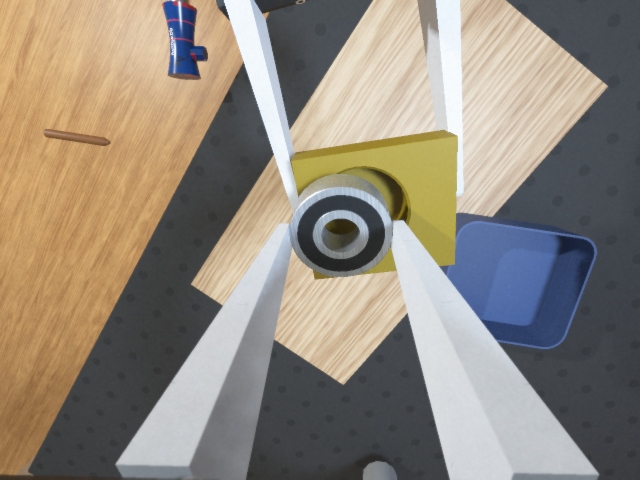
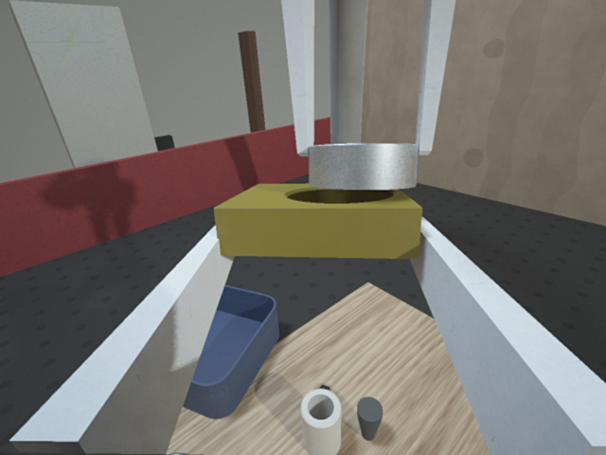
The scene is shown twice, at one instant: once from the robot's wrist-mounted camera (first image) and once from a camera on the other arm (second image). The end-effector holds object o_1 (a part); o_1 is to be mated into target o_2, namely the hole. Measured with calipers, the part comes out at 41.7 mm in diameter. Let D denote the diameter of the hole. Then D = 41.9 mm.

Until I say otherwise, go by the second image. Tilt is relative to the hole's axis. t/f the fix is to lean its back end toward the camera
true

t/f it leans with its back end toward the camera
false

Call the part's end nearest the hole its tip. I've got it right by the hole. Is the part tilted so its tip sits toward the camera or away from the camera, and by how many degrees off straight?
Tip toward the camera, 3°

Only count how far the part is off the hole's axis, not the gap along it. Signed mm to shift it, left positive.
9 mm

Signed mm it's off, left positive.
-9 mm

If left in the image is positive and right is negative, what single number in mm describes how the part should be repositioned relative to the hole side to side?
+9 mm
